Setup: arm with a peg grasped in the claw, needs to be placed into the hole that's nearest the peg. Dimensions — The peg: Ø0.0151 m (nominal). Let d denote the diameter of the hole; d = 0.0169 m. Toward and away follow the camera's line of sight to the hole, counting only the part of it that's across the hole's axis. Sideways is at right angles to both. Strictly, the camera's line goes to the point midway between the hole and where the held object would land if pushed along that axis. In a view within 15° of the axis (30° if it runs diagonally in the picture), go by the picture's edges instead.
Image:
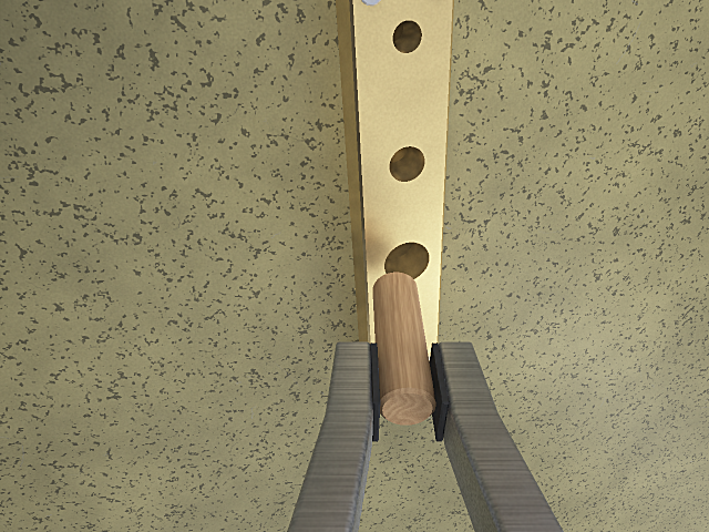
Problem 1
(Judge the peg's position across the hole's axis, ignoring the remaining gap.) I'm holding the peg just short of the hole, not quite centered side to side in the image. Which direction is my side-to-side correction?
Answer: Rightward.
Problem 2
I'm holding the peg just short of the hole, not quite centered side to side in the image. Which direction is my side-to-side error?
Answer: Leftward.
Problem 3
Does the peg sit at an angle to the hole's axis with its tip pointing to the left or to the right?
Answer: Right
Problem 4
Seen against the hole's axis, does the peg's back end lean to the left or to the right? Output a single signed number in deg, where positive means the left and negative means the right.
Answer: 14
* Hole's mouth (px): [407, 262]
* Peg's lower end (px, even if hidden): [394, 288]
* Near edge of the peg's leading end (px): [387, 274]
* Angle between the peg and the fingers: 0°
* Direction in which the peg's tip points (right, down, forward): [0.00, -0.59, 0.81]
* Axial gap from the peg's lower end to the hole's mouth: 11.0 mm
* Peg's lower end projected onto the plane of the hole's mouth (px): [385, 270]
